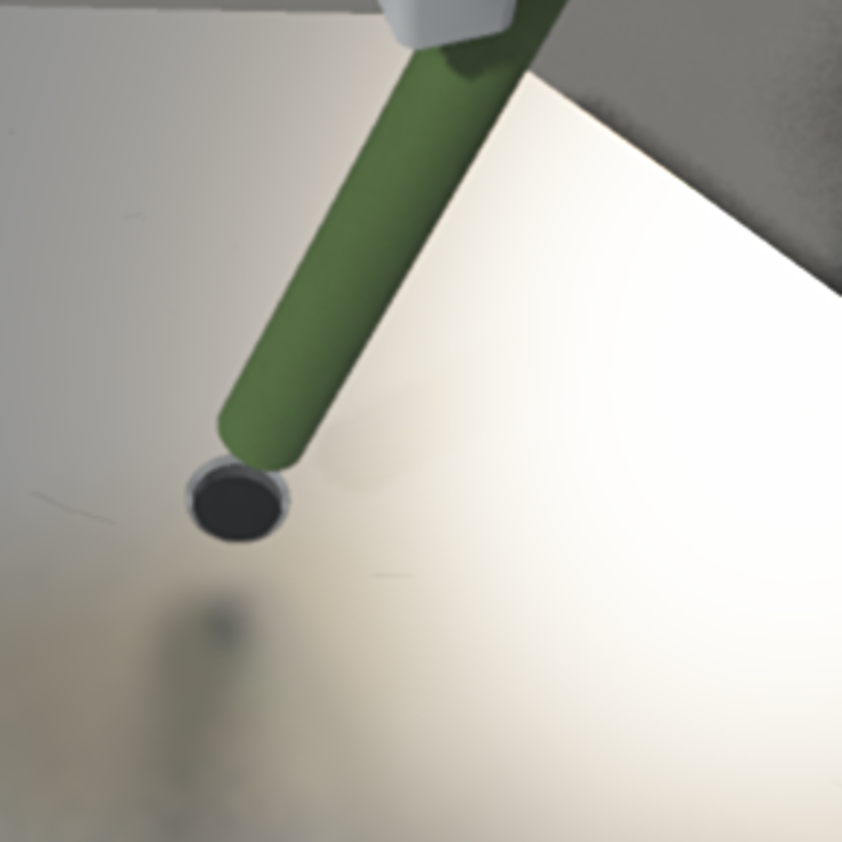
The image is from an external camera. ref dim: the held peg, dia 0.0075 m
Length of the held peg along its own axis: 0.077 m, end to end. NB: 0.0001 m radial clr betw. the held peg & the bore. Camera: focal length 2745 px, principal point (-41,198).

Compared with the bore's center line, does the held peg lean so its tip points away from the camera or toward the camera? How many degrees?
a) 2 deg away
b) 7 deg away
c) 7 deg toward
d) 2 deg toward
c
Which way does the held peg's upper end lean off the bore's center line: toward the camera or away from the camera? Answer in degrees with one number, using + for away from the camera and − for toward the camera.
+7
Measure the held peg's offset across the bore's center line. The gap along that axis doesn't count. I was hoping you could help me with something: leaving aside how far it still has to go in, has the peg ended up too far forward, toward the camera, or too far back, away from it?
forward
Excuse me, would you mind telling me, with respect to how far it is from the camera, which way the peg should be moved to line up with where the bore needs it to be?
Farther from the camera
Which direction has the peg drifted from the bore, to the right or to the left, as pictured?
It has drifted to the right.
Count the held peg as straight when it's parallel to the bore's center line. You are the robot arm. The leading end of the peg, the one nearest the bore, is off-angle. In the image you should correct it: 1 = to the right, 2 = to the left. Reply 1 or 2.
1
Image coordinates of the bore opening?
(237,498)
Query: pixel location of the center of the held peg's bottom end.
(256,441)
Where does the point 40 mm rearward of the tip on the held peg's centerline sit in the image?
(448,98)
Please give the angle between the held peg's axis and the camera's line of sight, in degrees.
43 deg
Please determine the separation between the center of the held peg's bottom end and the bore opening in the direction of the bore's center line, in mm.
13.1 mm
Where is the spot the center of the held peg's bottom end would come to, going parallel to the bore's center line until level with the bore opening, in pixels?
(250,528)
